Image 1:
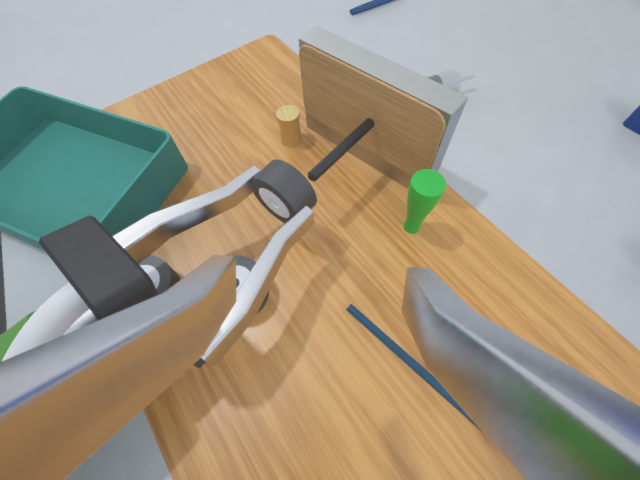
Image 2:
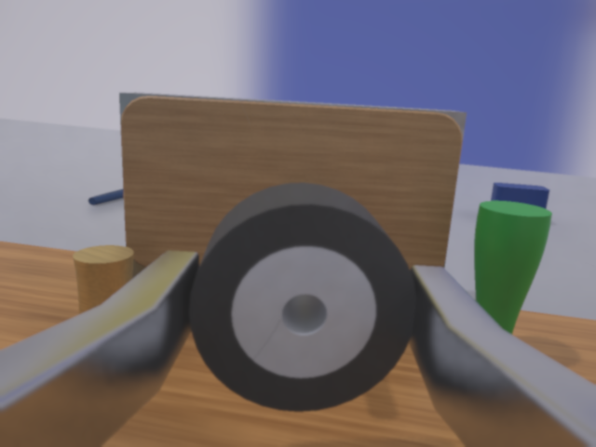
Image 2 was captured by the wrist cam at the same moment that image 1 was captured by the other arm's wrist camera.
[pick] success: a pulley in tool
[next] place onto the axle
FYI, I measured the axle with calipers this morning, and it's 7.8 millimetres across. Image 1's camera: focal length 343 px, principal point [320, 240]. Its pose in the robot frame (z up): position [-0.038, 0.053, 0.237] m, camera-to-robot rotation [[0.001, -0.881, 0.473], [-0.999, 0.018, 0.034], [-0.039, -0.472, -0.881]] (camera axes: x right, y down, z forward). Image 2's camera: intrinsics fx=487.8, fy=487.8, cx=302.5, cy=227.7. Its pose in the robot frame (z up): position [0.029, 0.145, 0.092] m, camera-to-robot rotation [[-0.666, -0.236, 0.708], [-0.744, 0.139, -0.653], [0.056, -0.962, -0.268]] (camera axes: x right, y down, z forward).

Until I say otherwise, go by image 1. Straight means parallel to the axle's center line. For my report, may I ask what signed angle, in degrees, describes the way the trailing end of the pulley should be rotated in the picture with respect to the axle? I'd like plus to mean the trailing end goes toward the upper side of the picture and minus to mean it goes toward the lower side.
+3°
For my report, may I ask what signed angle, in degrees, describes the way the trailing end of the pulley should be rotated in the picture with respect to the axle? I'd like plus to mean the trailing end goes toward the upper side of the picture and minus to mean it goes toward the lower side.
+3°
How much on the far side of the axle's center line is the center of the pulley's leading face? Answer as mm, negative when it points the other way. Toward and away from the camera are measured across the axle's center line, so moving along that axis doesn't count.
3.3
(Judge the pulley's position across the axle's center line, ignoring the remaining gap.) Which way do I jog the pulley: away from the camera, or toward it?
toward
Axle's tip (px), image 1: [310, 178]
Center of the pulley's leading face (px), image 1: [293, 183]
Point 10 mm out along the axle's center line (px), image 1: [300, 187]
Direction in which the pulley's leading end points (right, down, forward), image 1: [0.62, -0.71, 0.34]
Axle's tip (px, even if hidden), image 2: [323, 259]
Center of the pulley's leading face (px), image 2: [298, 274]
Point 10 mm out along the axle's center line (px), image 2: [325, 274]
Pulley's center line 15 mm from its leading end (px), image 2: [302, 304]
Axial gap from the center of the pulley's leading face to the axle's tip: 10.1 mm
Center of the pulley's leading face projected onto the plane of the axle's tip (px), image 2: [298, 259]
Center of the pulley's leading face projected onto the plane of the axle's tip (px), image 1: [303, 174]
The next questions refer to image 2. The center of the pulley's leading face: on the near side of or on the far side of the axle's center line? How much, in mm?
Near side, 0.6 mm
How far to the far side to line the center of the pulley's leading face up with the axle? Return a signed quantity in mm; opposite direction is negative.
0.6
